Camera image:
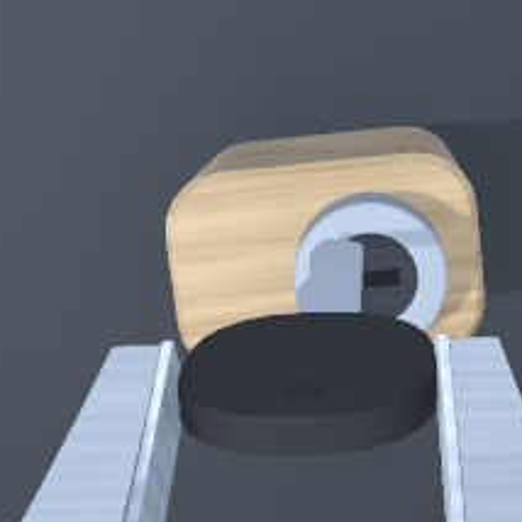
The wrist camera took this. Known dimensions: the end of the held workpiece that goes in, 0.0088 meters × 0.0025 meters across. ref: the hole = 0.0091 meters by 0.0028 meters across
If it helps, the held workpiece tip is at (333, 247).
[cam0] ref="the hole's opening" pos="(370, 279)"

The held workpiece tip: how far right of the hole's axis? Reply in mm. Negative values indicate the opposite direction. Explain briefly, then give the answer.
Tip at (333, 247), hole at (370, 279)
Gap along the axis ≈ 3.0 mm
Pushed straight in, it lands at (334, 241)
Its miss has a component of 37.5 px left
Scale that way ≈ 6.49 px/mm
Offset = 37.5 / 6.49 = 5.8 mm
So: -5.8

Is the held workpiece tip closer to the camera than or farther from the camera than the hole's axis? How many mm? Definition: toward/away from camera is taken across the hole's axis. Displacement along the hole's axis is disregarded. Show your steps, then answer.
Tip at (333, 247), hole at (370, 279)
Gap along the axis ≈ 3.0 mm
Pushed straight in, it lands at (334, 241)
Its miss has a component of 36.2 px closer to the camera
Scale that way ≈ 6.29 px/mm
Offset = 36.2 / 6.29 = 5.8 mm
So: Closer, 5.8 mm

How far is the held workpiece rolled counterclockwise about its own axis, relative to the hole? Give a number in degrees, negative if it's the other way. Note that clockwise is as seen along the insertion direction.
-4

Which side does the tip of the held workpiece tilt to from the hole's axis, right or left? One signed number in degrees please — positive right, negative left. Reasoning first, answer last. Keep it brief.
Tip at (333, 247)
50 mm back along its center line: (306, 399)
If it were straight, that would be at (314, 398)
The difference has a component of 8.5 px left
At about 11.06 px/mm, that's 8.5 / 11.06 = 0.8 mm
Its back end leans asin(0.8 / 50) = 1° that way, so its tip points right
So: 1

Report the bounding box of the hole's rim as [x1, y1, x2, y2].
[340, 268, 400, 291]

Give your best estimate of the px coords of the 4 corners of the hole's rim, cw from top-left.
(340, 273), (398, 268), (400, 285), (342, 291)

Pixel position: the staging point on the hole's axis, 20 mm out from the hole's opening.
(371, 327)

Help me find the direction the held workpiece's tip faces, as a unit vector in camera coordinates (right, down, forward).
[0.00, -0.14, 0.99]
